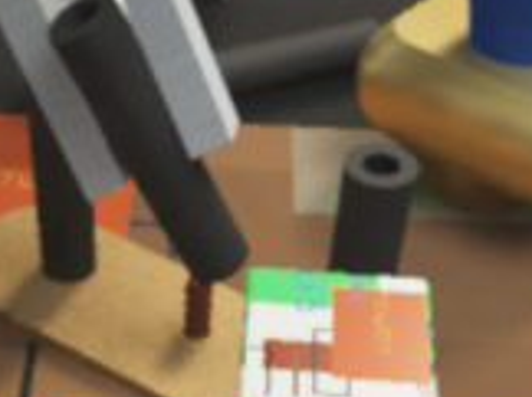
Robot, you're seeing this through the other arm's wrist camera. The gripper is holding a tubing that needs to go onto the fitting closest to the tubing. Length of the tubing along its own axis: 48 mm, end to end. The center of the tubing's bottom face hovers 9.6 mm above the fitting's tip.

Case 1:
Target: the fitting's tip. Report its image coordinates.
(199, 278)
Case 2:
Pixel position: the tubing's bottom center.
(220, 262)
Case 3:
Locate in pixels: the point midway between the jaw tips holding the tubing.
(163, 163)
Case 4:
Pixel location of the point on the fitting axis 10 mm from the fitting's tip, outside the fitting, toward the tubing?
(201, 232)
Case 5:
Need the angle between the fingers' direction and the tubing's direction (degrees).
17°
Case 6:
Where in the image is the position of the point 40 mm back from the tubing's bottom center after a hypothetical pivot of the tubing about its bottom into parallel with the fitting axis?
(233, 34)
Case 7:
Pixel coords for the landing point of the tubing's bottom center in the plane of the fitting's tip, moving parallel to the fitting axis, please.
(217, 306)
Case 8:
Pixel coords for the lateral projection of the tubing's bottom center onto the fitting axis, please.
(201, 234)
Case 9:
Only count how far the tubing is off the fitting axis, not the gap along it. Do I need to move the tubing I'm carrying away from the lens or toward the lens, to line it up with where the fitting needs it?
I need to move it away from the lens.
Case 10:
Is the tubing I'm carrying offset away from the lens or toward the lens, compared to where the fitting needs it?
It's offset toward the lens.
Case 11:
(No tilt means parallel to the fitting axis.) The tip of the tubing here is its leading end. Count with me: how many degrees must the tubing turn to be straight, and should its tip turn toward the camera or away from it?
3 degrees, toward the camera.
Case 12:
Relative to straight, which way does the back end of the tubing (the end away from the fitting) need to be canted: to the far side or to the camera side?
Far side
